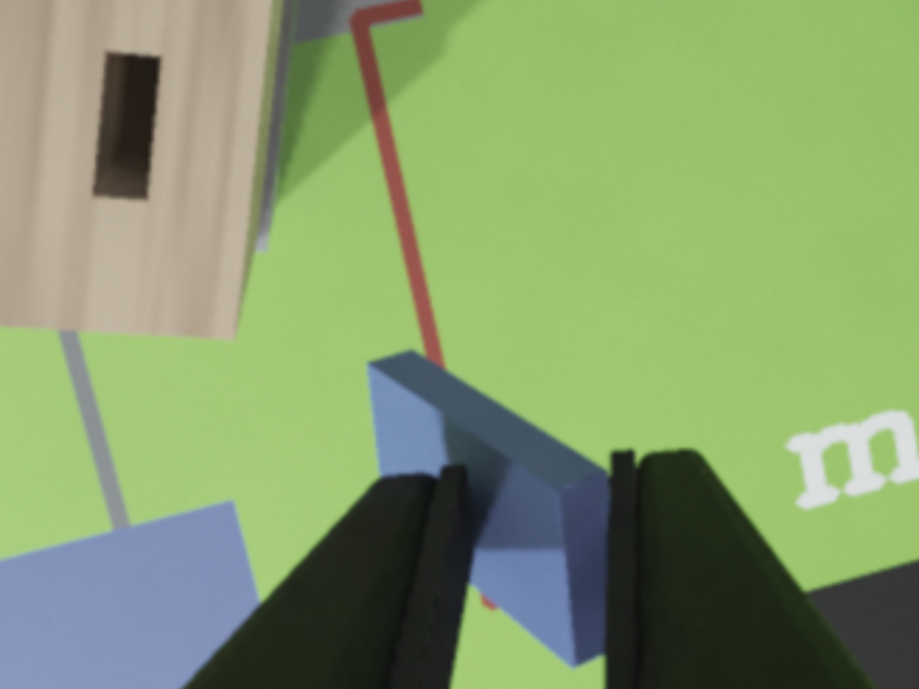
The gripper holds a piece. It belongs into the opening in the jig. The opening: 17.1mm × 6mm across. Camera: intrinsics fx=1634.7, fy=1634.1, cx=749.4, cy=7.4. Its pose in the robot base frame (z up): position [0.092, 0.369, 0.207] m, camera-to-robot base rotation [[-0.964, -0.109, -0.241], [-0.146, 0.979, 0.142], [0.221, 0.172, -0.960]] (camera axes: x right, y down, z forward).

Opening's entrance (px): (126, 126)
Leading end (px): (396, 429)
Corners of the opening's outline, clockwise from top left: (105, 50), (161, 56), (147, 201), (92, 196)
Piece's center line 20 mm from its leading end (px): (487, 495)
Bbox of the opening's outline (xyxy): [92, 50, 161, 201]
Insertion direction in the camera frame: [-0.22, -0.17, 0.96]
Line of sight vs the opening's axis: 15.9°
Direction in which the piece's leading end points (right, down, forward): [-0.59, -0.10, 0.80]
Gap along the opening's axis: 31.9 mm
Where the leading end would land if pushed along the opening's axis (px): (393, 318)
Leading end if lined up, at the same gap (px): (78, 207)

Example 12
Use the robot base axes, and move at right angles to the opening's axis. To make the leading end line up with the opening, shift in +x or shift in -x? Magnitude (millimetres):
32.1 mm +x

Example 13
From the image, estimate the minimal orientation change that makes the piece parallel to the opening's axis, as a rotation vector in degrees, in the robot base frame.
[-6, 23, 0]

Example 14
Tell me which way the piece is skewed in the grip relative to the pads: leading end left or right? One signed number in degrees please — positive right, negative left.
-32.2

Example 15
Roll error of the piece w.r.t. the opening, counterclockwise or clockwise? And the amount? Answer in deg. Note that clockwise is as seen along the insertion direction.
12.3° counterclockwise

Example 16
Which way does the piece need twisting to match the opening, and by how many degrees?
Clockwise, 12.3°

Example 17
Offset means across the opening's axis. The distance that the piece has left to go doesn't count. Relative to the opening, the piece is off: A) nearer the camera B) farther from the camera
B

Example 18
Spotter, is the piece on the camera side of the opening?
No

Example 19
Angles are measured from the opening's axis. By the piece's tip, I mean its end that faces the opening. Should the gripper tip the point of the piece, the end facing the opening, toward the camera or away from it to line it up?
Toward the camera

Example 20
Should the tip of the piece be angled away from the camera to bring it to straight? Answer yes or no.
no
